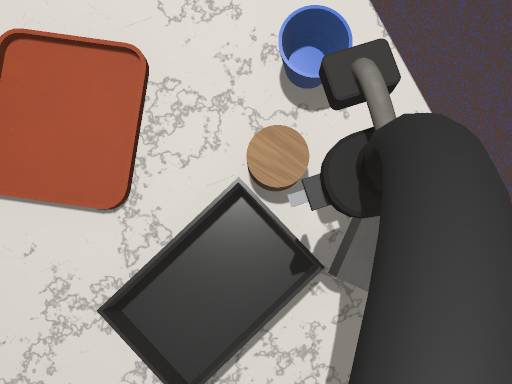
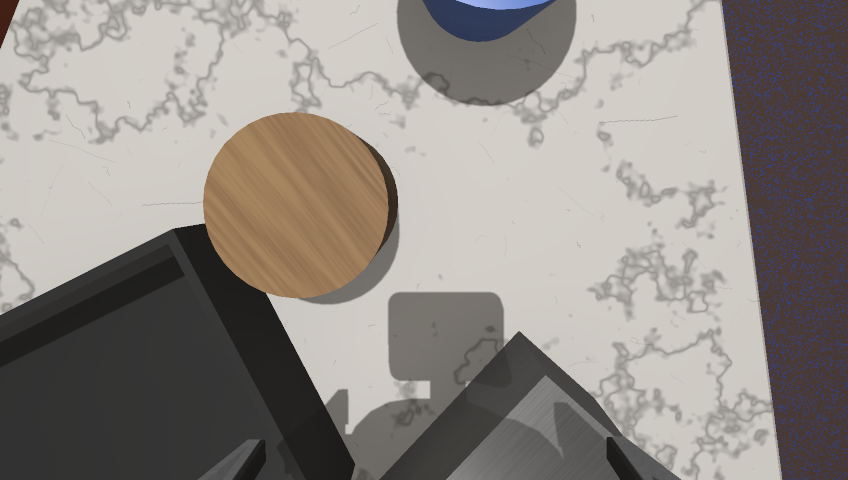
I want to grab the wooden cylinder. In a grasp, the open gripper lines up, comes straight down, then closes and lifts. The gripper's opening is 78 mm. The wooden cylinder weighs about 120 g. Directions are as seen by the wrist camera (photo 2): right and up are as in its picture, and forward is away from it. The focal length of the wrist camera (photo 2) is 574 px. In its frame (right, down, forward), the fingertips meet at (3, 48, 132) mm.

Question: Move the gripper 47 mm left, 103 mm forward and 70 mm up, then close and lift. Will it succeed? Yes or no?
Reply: Yes

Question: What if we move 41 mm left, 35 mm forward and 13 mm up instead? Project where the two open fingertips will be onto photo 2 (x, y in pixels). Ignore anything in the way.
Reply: (159, 362) and (427, 359)

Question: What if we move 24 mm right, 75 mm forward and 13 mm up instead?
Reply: (388, 336) and (605, 334)

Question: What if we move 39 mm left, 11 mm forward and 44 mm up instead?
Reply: (121, 259) and (434, 255)
